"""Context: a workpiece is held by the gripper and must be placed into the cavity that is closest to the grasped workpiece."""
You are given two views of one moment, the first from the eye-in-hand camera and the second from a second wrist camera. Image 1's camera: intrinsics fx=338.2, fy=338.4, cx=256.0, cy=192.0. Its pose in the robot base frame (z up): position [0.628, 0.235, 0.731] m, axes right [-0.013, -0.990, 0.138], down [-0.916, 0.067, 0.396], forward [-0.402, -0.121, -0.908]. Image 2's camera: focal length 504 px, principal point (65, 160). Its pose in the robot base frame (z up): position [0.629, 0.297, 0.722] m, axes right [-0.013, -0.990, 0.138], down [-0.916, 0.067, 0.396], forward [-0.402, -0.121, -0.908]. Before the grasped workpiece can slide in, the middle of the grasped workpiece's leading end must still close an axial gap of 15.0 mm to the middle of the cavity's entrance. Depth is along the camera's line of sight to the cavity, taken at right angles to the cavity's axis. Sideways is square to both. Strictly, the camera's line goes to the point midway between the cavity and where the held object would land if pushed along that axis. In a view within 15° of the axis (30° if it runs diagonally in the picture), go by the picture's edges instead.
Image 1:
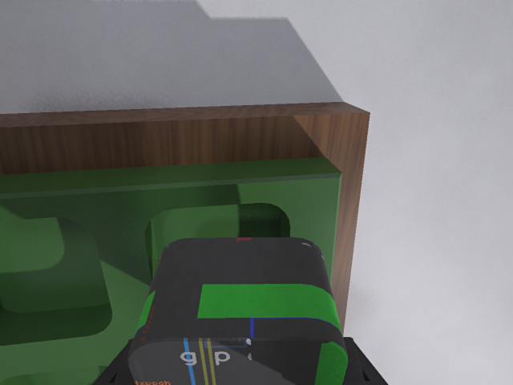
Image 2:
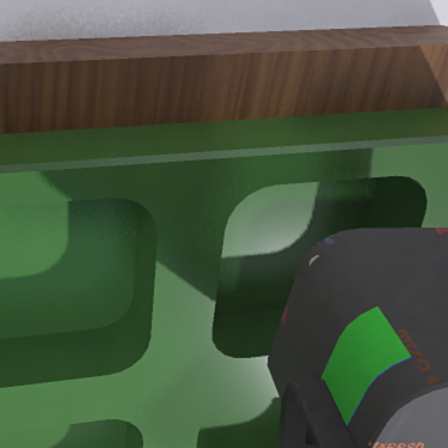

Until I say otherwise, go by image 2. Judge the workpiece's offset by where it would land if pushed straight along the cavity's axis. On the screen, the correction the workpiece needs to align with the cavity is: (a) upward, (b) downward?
(b) downward

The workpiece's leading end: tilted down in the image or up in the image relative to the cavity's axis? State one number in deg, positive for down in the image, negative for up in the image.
-12

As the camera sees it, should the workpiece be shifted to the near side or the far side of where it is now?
the near side

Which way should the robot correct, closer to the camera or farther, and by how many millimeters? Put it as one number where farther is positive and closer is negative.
-2.5 mm
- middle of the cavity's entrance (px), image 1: (221, 267)
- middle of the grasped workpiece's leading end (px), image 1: (243, 294)
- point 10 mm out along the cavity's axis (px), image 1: (223, 289)
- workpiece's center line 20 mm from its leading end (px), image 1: (240, 366)
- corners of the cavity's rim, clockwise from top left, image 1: (139, 211), (291, 200), (287, 313), (159, 328)
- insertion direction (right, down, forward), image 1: [-0.14, -0.40, 0.91]
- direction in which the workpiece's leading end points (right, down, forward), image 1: [-0.01, -0.54, 0.84]
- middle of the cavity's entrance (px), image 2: (316, 273)
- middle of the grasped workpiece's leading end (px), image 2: (393, 312)
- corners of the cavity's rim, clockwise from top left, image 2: (230, 188), (438, 172), (385, 341), (207, 363)
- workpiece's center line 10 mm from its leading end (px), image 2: (427, 360)
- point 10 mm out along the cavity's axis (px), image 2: (347, 304)
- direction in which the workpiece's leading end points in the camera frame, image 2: [-0.01, -0.54, 0.84]
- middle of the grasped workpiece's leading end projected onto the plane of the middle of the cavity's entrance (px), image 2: (341, 264)
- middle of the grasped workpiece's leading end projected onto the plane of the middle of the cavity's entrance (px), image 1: (238, 261)

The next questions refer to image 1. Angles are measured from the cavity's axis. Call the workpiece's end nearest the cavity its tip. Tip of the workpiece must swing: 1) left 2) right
1

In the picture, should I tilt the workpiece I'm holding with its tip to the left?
Yes
